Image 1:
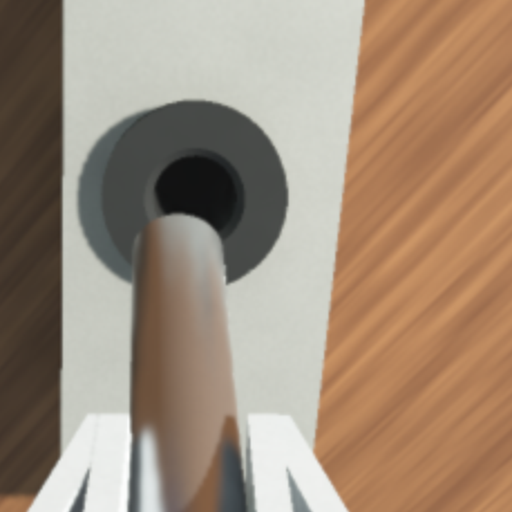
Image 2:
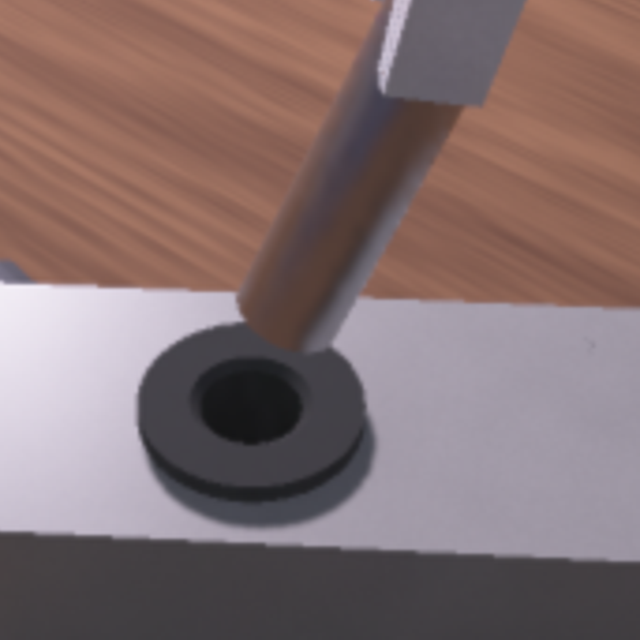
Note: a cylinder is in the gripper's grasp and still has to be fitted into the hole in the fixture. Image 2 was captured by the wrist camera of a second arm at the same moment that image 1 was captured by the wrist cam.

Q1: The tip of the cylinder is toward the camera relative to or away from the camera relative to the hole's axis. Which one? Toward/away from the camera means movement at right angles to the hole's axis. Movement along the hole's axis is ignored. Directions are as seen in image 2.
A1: toward

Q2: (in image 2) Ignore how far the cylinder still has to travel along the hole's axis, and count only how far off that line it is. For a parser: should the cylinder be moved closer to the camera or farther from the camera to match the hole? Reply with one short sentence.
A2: It should be moved farther from the camera.

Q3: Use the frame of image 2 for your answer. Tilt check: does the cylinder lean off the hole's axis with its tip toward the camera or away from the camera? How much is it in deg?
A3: 2.5° toward

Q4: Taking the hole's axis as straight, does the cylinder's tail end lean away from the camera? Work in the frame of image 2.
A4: yes
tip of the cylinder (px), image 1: [177, 253]
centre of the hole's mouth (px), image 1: [194, 200]
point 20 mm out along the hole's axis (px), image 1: [195, 231]
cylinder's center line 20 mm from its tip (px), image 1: [181, 351]
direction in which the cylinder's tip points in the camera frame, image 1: [-0.03, -0.70, 0.71]
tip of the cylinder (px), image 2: [286, 313]
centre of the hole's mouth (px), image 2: [251, 399]
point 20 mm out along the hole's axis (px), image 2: [252, 274]
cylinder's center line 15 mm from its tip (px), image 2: [339, 214]
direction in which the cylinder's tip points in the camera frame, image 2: [-0.35, 0.73, 0.59]
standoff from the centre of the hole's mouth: 16.2 mm
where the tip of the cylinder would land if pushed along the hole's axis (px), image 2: [283, 414]
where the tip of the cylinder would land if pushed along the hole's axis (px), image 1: [178, 226]
